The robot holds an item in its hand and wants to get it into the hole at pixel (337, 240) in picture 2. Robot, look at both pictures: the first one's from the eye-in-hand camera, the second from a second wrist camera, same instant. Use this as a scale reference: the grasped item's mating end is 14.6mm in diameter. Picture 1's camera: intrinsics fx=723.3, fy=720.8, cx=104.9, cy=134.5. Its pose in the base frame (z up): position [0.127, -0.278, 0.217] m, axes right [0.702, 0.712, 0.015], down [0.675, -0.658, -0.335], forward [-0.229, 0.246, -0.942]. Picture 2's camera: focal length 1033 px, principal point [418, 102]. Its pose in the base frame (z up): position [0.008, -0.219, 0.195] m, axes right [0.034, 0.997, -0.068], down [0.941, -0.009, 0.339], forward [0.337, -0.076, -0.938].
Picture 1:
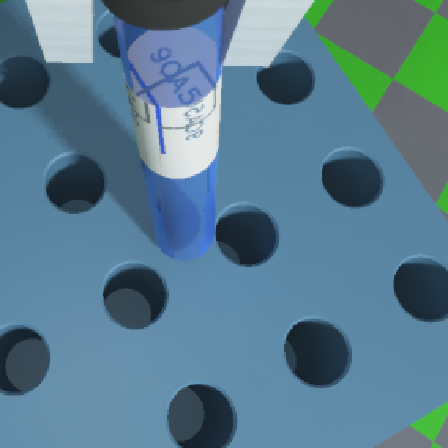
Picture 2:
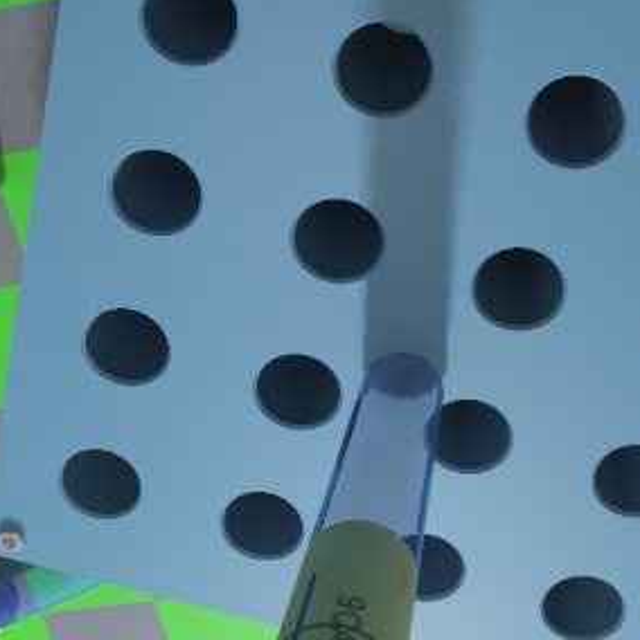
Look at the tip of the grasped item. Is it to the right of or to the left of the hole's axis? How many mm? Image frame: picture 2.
16.2 mm right

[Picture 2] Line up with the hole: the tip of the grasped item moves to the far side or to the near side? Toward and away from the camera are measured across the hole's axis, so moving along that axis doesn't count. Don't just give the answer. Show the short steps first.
Picture 2: tip at [403, 389], hole at [337, 240]
Picture 1: tip at [184, 233], hole at [74, 181]
Let g be the gap along the axis, d the offset away from picture 2's camera, and s the offset to the right in picture 2
s ≈ 16.2 mm
In picture 2 it looks 21.6 mm out along the axis: 0.48 g + 0.87 d - 0.08 s = 21.6
In picture 1 it looks -15.1 mm out along the axis: 0.27 g - 0.87 d + 0.42 s = -15.1
Solving: g = 1.3 mm, d = 25.6 mm
Answer: near side

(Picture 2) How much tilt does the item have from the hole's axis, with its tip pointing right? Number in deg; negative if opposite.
3

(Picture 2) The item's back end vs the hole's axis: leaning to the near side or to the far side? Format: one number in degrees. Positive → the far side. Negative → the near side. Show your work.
If it were straight, the item would be seen about 36° from end-on
It's seen about 26° from end-on
Its back end leans 36 - 26 = 10° to the near side, so its tip points to the far side
Answer: -10
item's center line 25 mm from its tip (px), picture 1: [181, 196]
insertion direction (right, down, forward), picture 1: [-0.02, 0.34, 0.94]
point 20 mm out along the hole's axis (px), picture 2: [318, 302]
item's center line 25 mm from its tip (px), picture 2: [386, 461]
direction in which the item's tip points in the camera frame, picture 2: [0.09, -0.17, 0.98]
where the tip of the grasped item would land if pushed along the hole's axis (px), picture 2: [403, 385]
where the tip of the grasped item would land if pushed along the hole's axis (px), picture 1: [183, 234]
